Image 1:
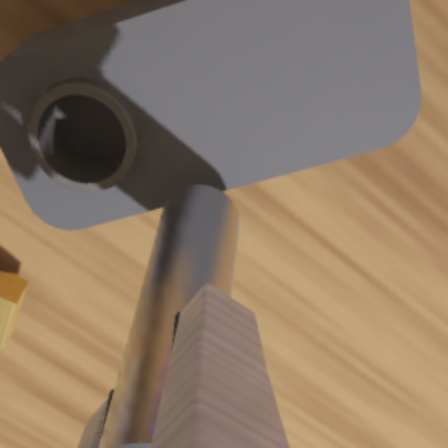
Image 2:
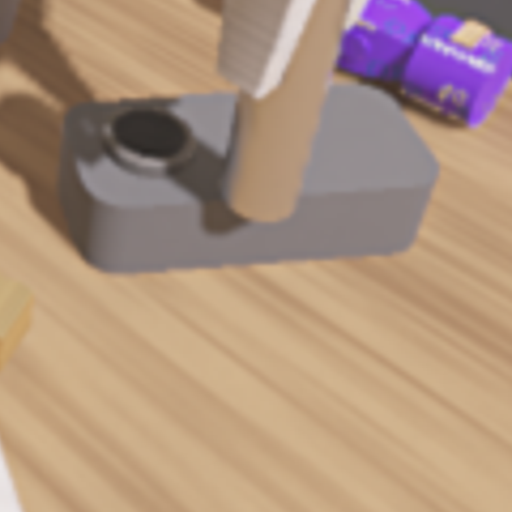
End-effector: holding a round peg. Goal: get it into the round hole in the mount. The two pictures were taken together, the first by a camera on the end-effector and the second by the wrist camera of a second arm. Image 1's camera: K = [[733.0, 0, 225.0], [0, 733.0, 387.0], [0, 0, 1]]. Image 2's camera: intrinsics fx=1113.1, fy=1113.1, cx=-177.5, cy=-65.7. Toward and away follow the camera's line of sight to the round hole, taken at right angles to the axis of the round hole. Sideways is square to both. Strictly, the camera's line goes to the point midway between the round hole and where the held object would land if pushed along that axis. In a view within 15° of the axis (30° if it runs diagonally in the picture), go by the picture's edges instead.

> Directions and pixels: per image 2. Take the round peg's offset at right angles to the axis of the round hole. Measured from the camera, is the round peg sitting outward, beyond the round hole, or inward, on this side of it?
Inward

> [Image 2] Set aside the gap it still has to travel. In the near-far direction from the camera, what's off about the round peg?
It's too near the camera.

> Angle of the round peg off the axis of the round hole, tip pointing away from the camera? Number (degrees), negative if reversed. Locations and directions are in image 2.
7

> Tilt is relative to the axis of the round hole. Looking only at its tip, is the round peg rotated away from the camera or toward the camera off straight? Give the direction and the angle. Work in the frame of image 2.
Away from the camera, 7°
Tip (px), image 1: (200, 220)
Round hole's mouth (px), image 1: (81, 140)
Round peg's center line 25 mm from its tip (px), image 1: (185, 300)
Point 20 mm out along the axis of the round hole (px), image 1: (56, 182)
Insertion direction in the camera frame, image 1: [0.04, -0.60, 0.80]
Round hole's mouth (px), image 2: (149, 133)
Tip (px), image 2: (258, 191)
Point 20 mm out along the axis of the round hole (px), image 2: (160, 61)
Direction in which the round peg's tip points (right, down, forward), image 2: [0.10, 0.77, 0.63]
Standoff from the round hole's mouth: 1.1 mm
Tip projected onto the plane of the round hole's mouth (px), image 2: (257, 194)
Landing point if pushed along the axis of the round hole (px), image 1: (201, 218)

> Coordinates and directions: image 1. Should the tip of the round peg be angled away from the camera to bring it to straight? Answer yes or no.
yes

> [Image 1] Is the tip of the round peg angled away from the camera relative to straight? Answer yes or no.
no

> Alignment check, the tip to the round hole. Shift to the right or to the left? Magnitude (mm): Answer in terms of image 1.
Left, 25.1 mm

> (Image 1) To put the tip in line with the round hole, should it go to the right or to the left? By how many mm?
Left, 25.1 mm

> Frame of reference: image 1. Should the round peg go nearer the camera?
Yes
